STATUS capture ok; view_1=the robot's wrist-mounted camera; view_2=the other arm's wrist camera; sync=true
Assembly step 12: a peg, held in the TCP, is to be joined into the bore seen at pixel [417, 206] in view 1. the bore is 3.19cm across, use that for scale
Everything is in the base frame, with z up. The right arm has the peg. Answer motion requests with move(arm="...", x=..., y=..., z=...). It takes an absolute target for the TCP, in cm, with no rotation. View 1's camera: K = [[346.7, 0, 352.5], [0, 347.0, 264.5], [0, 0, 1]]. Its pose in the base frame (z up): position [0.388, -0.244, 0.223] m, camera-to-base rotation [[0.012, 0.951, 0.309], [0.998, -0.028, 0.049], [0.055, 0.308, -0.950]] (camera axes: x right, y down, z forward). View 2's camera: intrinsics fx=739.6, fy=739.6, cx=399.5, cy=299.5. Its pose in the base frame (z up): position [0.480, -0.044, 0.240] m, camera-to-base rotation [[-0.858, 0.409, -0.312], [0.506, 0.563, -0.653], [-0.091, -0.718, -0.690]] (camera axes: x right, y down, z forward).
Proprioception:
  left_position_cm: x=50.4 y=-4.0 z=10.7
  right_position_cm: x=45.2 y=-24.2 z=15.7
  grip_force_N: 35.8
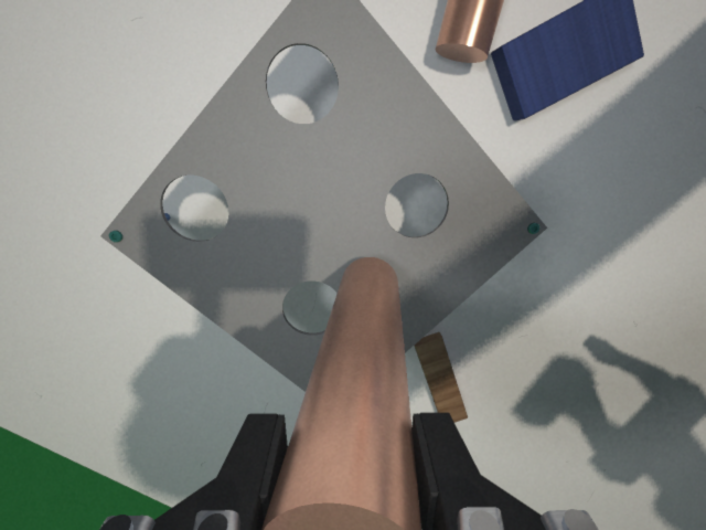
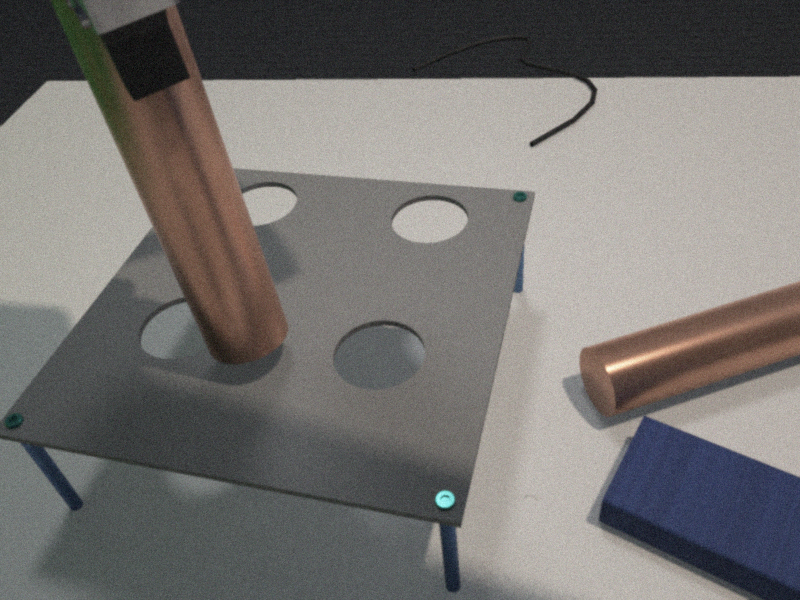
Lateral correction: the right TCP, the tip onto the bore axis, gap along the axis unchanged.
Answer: move(arm="right", x=41.6, y=-21.8, z=15.7)

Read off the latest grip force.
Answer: 35.8 N

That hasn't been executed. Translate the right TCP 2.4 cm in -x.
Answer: move(arm="right", x=42.8, y=-24.2, z=15.7)
